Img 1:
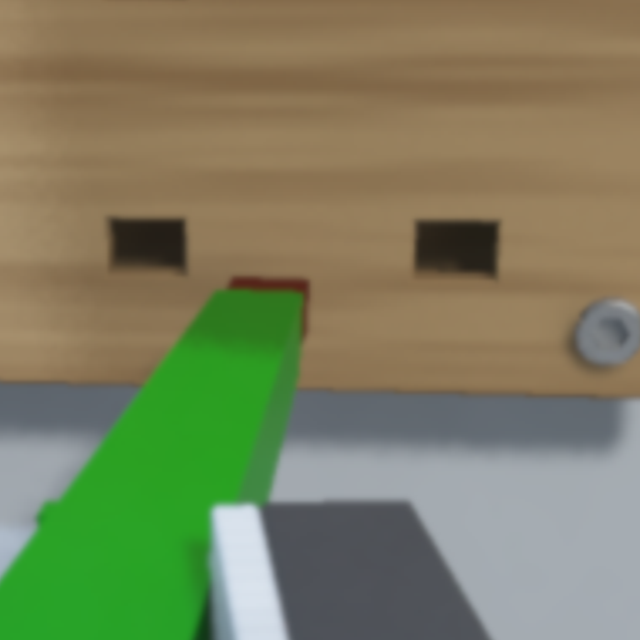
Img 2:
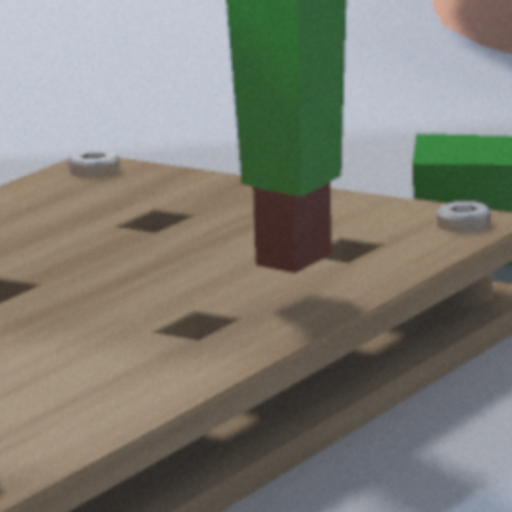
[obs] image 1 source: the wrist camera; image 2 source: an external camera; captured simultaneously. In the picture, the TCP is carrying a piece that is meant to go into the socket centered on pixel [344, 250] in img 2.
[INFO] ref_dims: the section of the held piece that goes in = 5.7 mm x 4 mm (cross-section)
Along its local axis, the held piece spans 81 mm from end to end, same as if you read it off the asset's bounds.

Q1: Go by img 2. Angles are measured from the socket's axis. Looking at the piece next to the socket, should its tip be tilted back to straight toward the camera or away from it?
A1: Its tip should be tilted back toward the camera.

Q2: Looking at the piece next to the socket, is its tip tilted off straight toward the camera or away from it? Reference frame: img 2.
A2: Its tip is tilted off away from the camera.

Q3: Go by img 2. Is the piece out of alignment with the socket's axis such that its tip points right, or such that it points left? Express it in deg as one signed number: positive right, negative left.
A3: -1

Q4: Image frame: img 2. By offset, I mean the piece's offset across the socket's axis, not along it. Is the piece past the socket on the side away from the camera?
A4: No

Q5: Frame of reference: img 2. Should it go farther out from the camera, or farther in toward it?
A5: Farther out from the camera, 13.0 mm.

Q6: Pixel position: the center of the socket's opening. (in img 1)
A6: (455, 251)

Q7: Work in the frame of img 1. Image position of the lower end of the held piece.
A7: (271, 302)

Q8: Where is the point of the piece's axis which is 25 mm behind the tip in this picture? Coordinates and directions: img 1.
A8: (221, 413)

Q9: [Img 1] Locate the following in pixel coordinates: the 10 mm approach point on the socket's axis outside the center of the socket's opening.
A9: (450, 284)

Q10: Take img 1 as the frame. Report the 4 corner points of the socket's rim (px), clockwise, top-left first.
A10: (414, 221), (498, 222), (495, 280), (412, 279)

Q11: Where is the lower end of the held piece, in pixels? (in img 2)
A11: (294, 260)

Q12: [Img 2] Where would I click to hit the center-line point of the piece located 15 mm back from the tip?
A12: (289, 89)

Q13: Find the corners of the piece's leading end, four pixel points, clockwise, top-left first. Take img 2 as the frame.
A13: (255, 266), (293, 247), (332, 255), (295, 274)

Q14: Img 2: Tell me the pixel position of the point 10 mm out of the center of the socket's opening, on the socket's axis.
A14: (340, 141)

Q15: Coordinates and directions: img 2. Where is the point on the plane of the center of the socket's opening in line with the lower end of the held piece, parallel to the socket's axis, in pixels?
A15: (295, 296)

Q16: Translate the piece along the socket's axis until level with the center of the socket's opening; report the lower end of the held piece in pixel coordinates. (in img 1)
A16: (275, 291)

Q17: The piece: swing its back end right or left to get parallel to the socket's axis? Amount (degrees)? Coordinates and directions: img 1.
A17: 1° right

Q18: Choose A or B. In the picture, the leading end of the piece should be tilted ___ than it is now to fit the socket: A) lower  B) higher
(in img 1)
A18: A

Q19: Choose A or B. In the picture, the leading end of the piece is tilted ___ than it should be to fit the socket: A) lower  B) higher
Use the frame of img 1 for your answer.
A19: B
